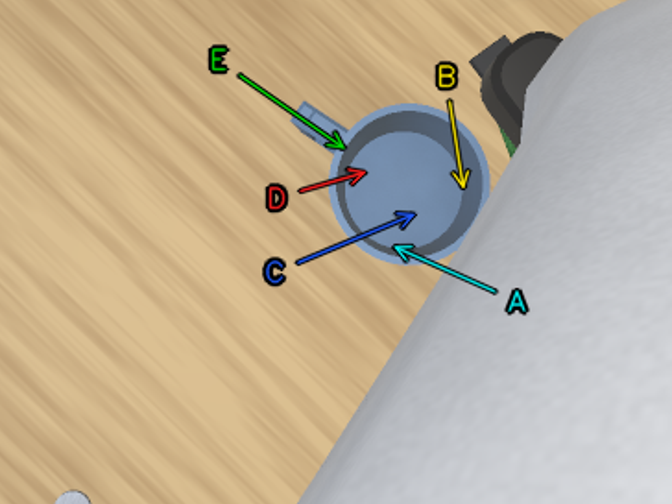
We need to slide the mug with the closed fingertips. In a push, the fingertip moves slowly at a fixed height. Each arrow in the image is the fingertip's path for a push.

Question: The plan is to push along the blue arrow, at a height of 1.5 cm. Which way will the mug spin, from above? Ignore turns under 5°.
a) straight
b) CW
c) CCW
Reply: c
